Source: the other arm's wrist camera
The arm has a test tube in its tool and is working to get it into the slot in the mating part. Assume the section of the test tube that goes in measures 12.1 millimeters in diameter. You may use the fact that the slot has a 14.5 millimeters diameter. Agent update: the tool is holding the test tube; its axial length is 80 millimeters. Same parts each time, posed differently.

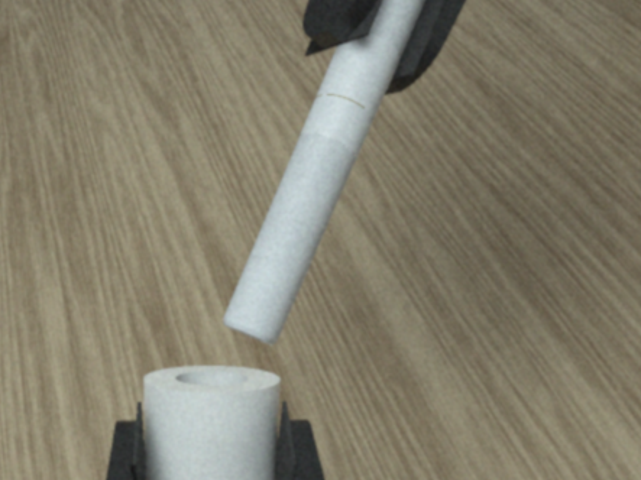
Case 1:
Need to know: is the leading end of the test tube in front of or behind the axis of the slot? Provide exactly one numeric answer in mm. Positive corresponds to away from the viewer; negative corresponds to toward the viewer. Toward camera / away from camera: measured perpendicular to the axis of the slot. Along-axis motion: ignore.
7.6
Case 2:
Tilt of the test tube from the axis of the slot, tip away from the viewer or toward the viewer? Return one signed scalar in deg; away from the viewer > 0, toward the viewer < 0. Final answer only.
-10
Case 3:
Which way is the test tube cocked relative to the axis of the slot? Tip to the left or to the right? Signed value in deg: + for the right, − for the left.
-22

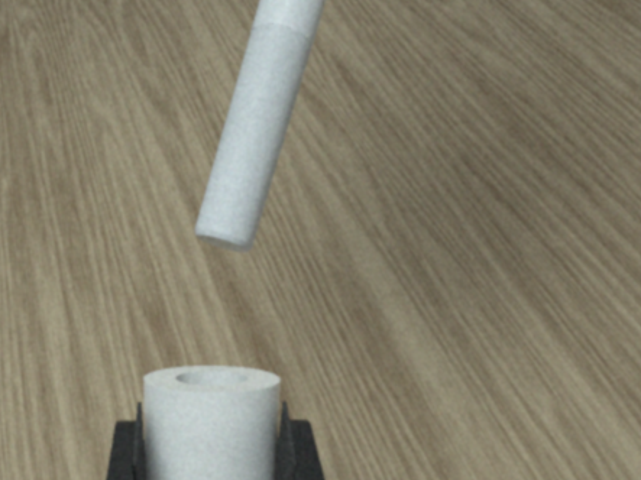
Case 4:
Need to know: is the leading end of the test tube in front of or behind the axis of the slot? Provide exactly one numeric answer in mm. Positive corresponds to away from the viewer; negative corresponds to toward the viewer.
8.7
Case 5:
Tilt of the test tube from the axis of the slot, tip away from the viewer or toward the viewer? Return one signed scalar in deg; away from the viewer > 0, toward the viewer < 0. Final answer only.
-9
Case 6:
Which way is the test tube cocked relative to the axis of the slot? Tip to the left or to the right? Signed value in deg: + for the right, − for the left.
-16

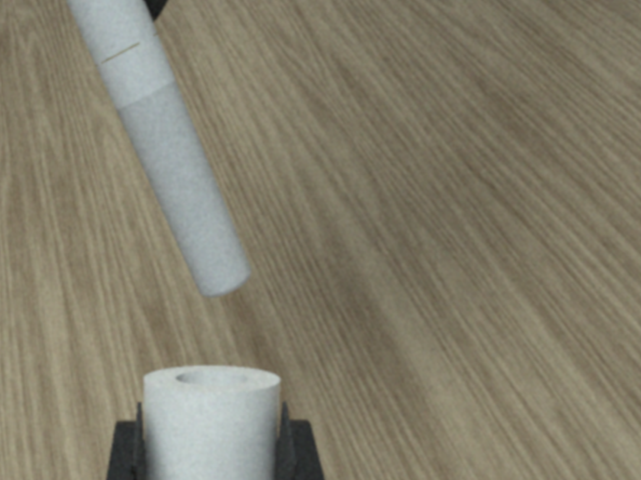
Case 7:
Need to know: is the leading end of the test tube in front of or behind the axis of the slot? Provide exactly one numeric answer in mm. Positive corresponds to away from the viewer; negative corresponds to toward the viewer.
14.8
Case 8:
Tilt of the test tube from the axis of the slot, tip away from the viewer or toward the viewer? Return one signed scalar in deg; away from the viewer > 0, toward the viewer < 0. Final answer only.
18
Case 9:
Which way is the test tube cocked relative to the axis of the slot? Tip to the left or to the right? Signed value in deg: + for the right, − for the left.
23

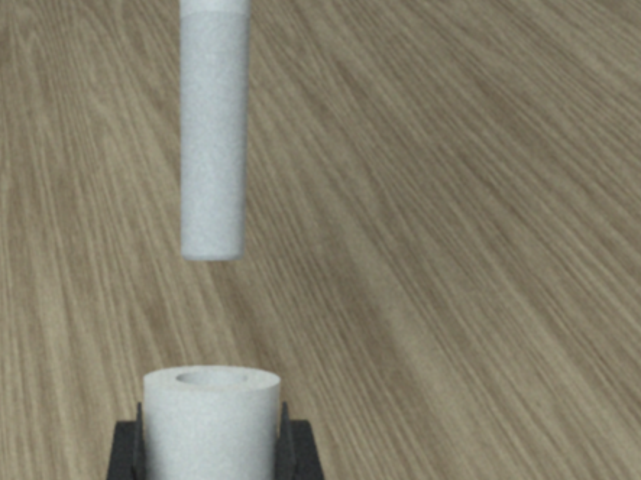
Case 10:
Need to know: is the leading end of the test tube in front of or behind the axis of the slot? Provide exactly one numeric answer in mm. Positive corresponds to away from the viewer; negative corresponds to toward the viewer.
0.0
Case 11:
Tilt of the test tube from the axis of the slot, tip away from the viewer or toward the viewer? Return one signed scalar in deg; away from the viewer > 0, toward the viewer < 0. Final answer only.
0
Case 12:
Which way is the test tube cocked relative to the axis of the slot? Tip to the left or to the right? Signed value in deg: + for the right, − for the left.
0

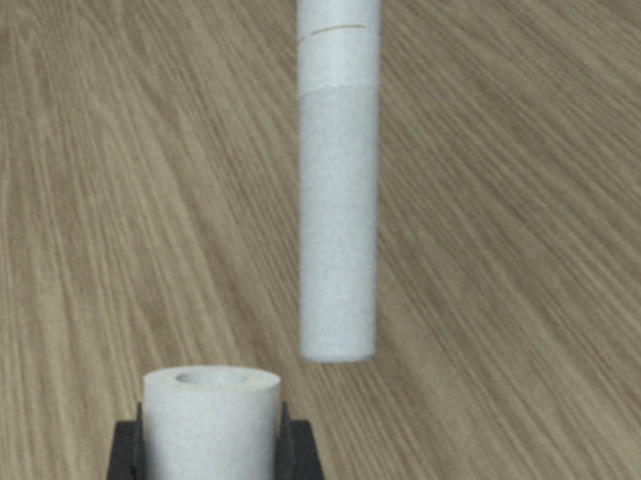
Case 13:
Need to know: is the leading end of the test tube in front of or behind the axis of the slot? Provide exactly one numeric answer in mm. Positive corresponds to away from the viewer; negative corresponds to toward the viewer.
-19.2
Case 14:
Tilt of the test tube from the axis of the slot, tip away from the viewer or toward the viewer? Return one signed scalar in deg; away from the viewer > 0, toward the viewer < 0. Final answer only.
-5
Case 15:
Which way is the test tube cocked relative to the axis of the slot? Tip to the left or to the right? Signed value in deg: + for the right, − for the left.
3

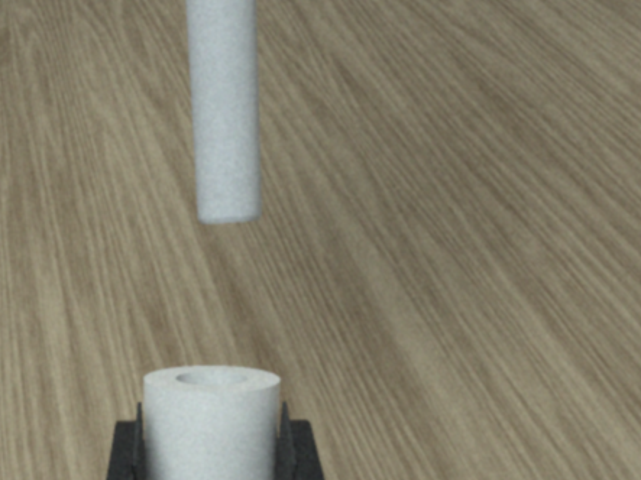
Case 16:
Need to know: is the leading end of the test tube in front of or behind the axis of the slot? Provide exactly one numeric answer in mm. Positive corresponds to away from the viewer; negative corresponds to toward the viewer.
1.8
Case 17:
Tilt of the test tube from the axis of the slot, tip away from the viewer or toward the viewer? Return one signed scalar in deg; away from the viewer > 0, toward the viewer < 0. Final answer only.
3
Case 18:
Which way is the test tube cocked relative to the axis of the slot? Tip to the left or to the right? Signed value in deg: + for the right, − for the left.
4

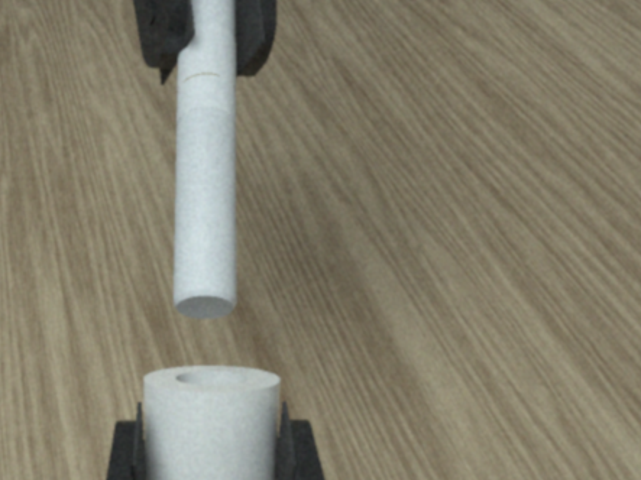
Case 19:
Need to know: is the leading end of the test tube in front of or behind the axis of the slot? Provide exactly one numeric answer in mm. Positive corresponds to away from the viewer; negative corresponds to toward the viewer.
-1.7
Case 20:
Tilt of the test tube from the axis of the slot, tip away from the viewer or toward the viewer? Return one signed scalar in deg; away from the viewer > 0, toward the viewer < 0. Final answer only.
-29
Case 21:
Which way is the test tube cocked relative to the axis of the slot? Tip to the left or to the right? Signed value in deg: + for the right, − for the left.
0

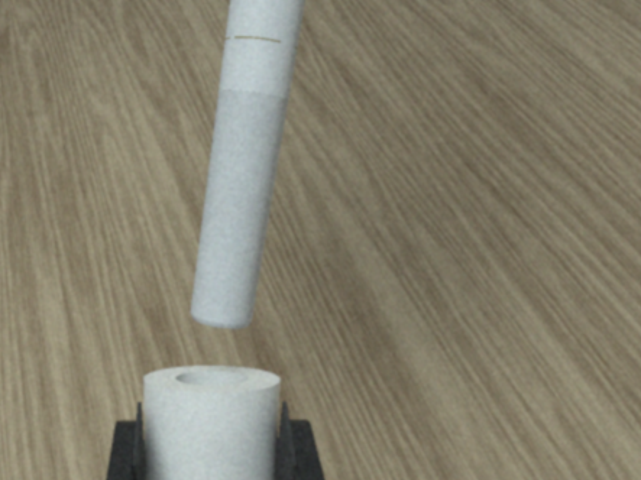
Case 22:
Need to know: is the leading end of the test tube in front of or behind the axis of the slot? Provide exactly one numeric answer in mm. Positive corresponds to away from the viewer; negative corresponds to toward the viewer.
0.8
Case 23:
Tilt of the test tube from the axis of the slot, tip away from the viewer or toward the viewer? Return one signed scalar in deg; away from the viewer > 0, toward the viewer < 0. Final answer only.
6
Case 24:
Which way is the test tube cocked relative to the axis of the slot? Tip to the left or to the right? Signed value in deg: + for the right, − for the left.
-7
